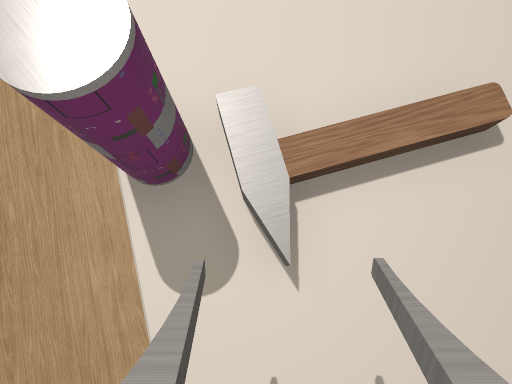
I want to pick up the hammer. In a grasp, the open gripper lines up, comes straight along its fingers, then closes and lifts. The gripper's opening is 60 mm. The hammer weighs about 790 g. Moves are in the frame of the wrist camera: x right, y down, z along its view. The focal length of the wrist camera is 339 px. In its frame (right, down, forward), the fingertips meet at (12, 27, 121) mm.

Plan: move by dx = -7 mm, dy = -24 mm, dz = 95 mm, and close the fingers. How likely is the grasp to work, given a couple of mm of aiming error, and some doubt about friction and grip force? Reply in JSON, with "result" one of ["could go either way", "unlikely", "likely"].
{"result": "could go either way"}
